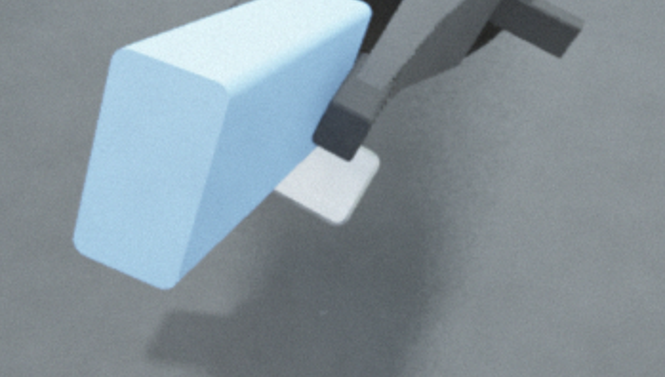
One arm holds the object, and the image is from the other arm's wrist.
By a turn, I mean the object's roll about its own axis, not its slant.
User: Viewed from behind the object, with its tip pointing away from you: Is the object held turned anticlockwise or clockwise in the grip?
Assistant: Clockwise
